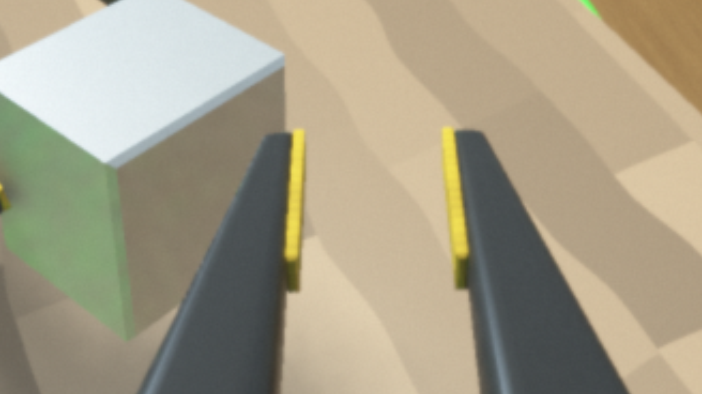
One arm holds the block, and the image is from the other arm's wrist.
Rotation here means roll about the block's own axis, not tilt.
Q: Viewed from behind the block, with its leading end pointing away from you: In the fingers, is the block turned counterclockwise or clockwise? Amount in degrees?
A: 12 deg counterclockwise
